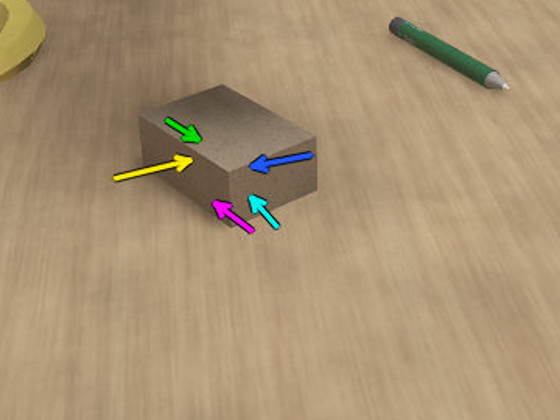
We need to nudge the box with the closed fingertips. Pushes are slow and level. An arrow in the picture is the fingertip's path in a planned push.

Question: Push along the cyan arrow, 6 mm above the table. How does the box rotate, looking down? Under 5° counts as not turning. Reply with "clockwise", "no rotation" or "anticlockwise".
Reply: no rotation
